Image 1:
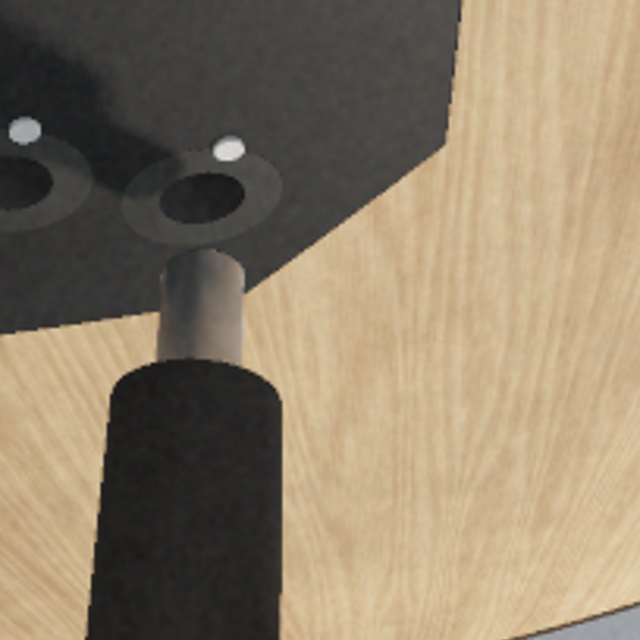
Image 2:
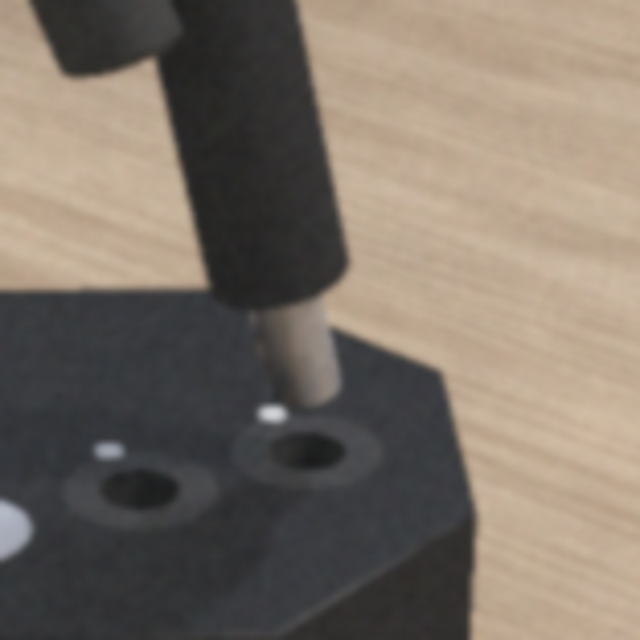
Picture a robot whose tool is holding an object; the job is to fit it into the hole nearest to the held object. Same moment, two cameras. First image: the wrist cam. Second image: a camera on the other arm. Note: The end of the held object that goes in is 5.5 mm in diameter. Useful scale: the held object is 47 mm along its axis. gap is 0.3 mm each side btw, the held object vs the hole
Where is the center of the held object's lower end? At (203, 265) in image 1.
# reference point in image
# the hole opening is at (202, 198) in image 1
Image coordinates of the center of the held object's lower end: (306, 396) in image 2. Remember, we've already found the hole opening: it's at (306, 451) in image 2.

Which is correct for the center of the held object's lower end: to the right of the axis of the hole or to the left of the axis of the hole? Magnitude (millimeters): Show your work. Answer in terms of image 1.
Tip at (203, 265), hole at (202, 198)
Gap along the axis ≈ 5.2 mm
Pushed straight in, it lands at (193, 203)
Its miss has a component of 9.7 px to the left
Scale that way ≈ 14.24 px/mm
Offset = 9.7 / 14.24 = 0.7 mm
=> 0.7 mm left
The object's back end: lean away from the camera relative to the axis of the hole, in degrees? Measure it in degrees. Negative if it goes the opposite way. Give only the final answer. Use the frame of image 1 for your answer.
-6
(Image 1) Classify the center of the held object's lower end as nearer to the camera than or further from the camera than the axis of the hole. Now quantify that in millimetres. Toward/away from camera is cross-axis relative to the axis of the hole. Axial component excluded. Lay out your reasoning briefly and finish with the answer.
Image 1: tip at (203, 265), hole at (202, 198)
Image 2: tip at (306, 396), hole at (306, 451)
Let g be the gap along the axis, d the offset away from image 1's camera, and s the offset to the right in image 1
s ≈ -0.7 mm
In image 1 it looks 4.5 mm out along the axis: 0.82 g + 0.57 d = 4.5
In image 2 it looks 4.1 mm out along the axis: 0.87 g - 0.32 d + 0.38 s = 4.1
Solving: g = 5.2 mm, d = 0.4 mm
=> 0.4 mm further
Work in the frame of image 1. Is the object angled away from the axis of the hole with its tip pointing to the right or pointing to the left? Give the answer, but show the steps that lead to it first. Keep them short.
Tip at (203, 265)
20 mm back along its center line: (189, 535)
If it were straight, that would be at (254, 543)
The difference has a component of 61.6 px to the left
At about 17.22 px/mm, that's 61.6 / 17.22 = 3.6 mm
Its back end leans asin(3.6 / 20) = 10° that way, so its tip points to the right
=> Right
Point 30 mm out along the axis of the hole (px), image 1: (279, 615)
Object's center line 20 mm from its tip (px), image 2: (255, 165)
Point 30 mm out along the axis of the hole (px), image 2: (314, 87)
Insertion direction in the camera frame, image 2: [-0.03, 0.88, 0.47]
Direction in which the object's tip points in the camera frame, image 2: [0.17, 0.84, 0.52]
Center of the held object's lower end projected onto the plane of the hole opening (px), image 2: (304, 456)
